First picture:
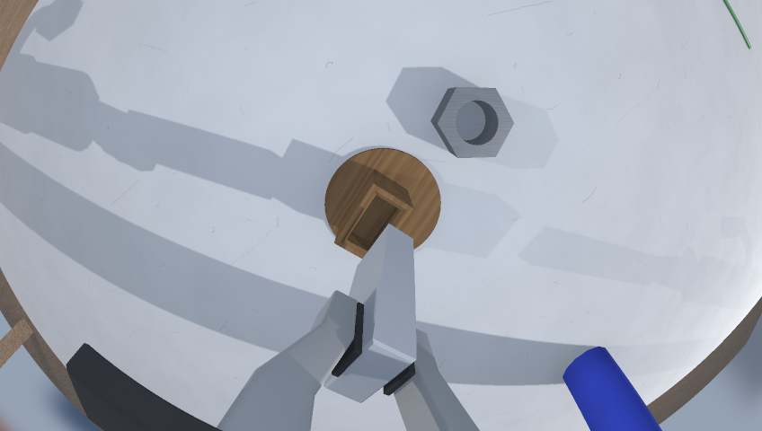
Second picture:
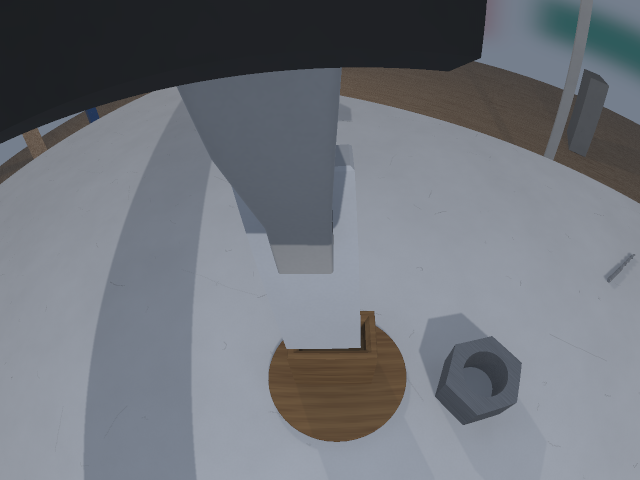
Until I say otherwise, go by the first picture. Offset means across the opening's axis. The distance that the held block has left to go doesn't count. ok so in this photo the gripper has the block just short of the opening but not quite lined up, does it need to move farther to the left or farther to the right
farther to the left
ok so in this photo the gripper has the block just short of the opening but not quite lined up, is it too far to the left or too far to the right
too far to the right
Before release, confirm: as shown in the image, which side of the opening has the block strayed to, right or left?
Right
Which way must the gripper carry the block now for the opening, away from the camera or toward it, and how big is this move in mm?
Toward the camera, 7 mm.
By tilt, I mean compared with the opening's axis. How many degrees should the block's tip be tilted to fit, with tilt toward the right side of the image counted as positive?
-6°
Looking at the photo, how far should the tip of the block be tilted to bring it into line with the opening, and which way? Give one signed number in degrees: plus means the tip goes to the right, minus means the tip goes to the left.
-6°
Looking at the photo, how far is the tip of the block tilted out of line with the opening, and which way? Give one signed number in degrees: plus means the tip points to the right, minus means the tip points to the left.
6°
